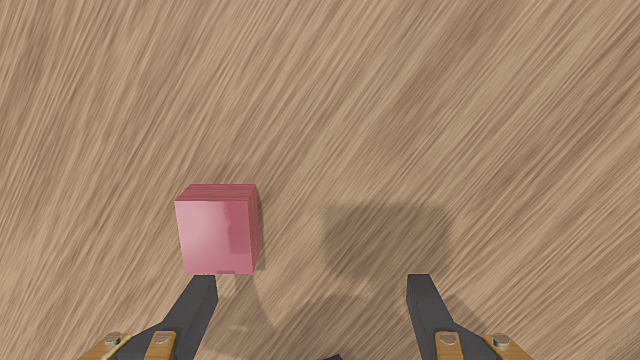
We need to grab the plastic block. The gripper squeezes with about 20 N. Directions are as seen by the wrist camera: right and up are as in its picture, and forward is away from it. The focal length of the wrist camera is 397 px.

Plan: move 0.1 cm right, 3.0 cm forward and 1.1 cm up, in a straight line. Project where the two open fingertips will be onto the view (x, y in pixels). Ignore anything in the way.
(235, 247) and (394, 246)

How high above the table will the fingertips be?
0.8 cm

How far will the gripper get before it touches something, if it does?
About 2.0 cm

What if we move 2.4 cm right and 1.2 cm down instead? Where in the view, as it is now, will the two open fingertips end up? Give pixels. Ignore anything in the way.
(277, 318) and (468, 319)

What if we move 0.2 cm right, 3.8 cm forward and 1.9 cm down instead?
(240, 306) and (392, 306)

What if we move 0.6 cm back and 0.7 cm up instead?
(213, 273) and (409, 273)

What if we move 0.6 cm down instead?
(216, 304) and (406, 304)
